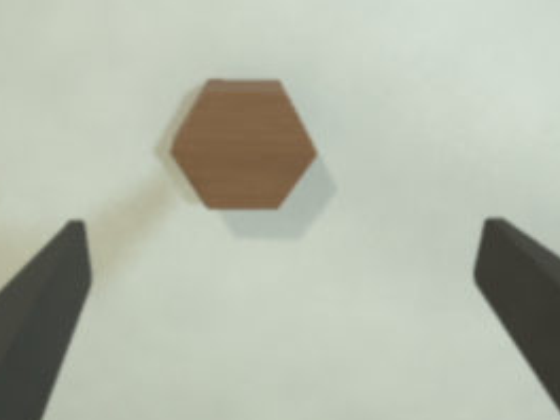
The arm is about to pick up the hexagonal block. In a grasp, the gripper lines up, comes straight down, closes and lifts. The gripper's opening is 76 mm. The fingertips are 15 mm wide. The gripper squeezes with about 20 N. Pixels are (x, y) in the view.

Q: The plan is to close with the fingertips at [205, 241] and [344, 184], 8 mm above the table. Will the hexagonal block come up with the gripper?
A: No
